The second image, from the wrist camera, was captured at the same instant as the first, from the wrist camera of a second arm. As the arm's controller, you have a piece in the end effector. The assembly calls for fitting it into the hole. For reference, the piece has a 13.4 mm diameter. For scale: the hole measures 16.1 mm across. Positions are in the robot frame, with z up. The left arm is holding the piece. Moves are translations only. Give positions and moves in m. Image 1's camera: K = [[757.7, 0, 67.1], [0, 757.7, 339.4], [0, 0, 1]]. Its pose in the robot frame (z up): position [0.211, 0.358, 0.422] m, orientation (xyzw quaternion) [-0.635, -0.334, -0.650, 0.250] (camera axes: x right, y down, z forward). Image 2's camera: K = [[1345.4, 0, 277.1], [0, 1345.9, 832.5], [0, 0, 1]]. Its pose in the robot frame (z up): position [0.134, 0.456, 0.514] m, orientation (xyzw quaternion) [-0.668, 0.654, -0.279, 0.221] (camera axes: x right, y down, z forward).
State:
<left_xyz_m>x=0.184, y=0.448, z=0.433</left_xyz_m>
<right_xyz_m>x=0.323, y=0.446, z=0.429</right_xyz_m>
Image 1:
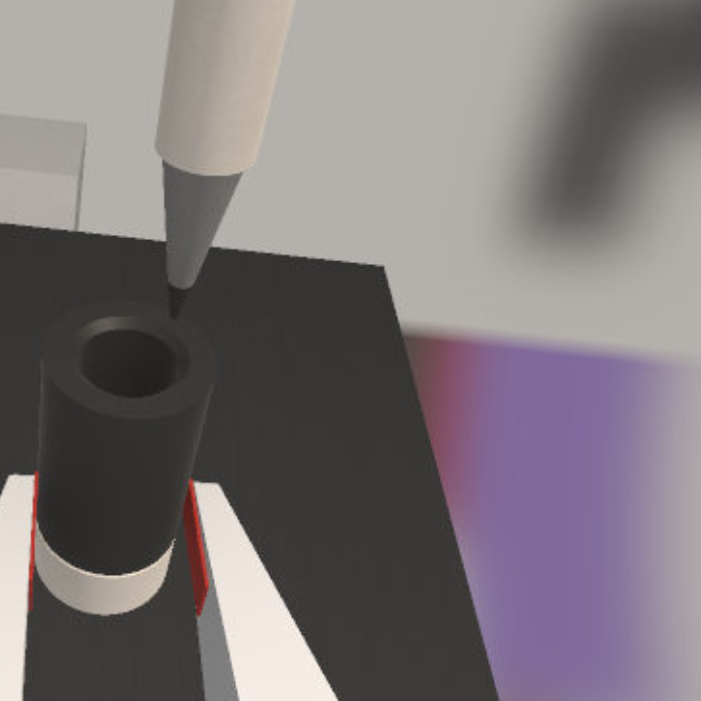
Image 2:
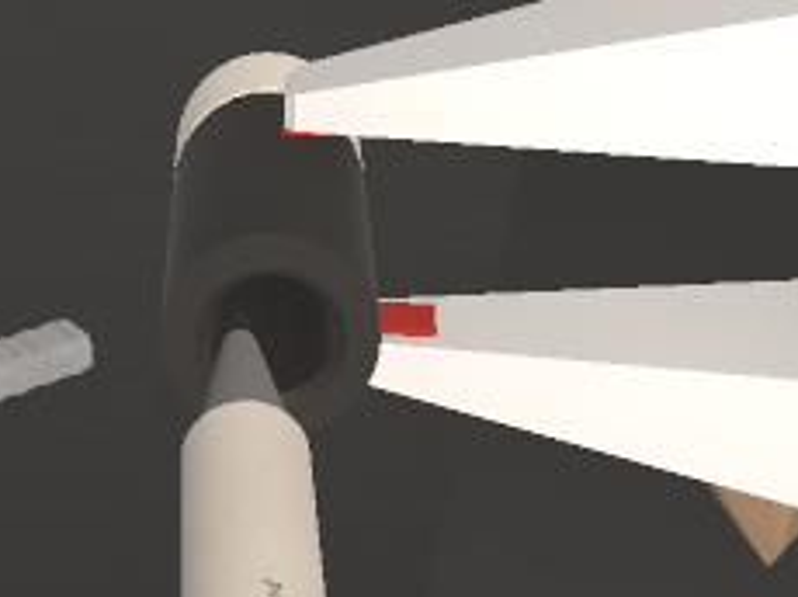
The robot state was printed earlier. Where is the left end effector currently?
x=0.184, y=0.448, z=0.433
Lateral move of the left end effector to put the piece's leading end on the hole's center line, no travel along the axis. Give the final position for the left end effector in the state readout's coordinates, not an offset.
x=0.184, y=0.444, z=0.427
